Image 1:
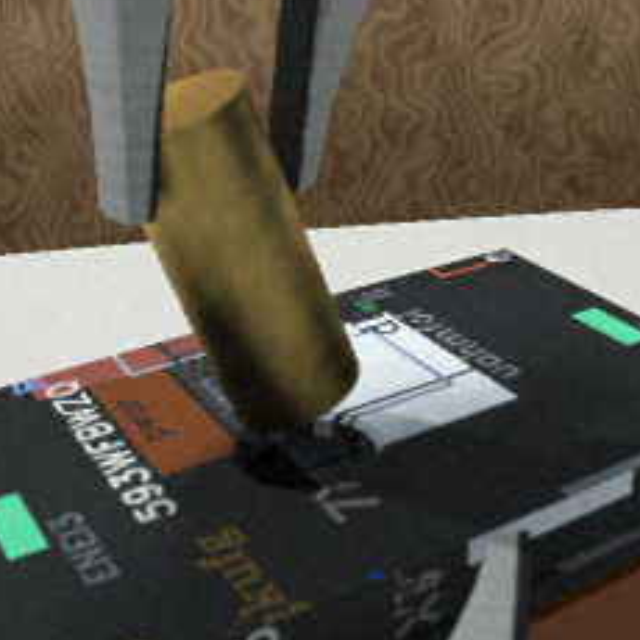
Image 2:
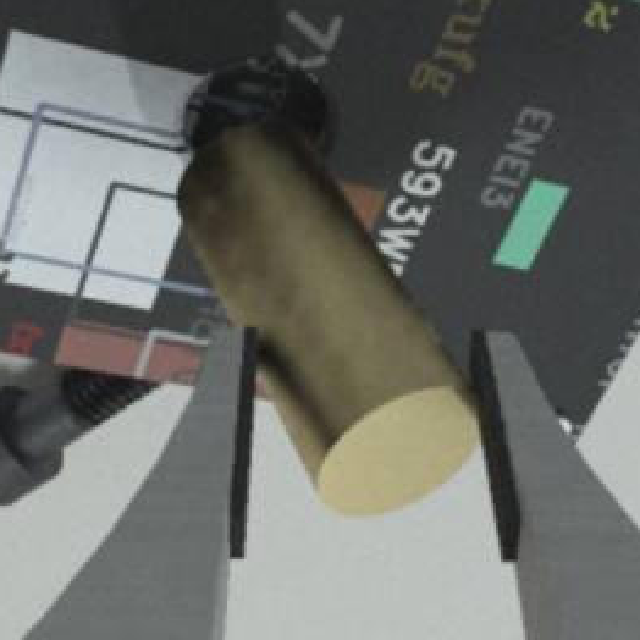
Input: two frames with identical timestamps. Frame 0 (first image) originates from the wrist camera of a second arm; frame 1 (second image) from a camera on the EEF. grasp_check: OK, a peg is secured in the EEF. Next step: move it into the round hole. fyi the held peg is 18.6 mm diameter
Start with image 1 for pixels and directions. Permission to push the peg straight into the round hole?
Not yet. Tilt the peg's tail end 17° to the right and 6° away from the viewer, pivoting on its tip. Move the peg 1 mm to the right and 4 mm toward the viewer. Then guide it straight in.
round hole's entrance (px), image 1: [308, 448]
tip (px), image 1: [296, 387]
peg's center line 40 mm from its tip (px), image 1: [183, 130]
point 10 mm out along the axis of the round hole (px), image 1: [303, 384]
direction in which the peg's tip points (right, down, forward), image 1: [0.24, 0.79, 0.56]
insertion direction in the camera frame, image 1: [-0.03, 0.90, 0.43]
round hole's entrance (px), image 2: [256, 128]
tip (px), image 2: [247, 182]
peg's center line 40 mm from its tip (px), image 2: [388, 428]
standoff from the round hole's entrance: 8 mm
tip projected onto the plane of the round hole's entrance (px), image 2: [242, 150]
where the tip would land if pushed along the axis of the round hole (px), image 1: [300, 435]
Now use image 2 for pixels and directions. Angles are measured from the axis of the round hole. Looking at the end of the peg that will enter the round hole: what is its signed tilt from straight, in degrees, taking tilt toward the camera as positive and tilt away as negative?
10°
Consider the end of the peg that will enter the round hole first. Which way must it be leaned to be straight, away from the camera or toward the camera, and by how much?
Away from the camera, 10°
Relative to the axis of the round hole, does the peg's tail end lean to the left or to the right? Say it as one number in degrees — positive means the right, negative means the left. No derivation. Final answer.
15
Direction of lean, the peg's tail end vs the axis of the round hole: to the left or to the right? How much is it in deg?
right, 15°
